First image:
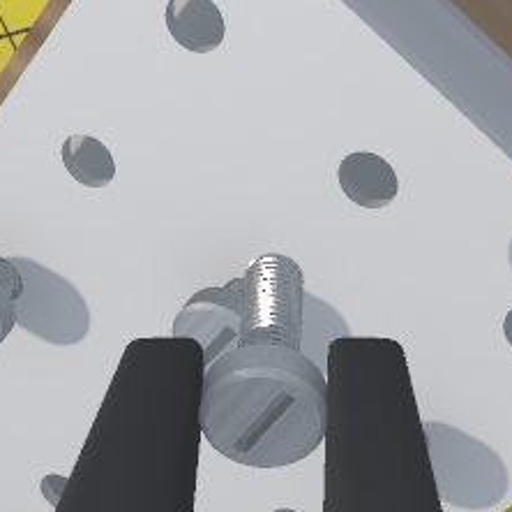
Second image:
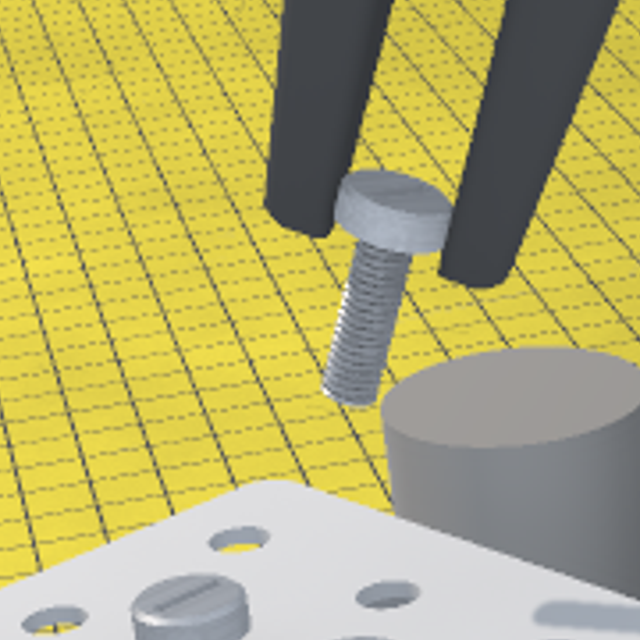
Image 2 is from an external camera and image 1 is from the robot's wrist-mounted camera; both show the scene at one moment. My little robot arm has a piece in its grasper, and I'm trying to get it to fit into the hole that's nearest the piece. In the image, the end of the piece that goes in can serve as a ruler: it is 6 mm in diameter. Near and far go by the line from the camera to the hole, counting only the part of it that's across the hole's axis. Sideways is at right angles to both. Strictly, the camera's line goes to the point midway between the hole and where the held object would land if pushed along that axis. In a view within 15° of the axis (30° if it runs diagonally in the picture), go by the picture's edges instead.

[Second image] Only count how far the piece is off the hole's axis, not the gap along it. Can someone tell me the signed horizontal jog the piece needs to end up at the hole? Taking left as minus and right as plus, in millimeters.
+1.3 mm
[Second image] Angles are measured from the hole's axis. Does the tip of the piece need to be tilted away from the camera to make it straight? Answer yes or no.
no
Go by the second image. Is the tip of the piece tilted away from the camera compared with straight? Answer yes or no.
yes
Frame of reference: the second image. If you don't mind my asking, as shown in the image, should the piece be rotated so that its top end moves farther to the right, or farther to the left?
Its top end should move 19.9° farther to the left.
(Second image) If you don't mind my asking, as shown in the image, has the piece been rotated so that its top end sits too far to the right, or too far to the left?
Its top end sits 19.9° too far to the right.
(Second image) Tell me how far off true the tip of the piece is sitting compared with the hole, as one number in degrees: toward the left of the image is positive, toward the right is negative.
19.9°
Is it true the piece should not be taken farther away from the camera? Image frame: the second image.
Yes
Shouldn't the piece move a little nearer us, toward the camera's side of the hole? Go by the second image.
Yes
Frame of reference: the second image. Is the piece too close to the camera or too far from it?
Too far
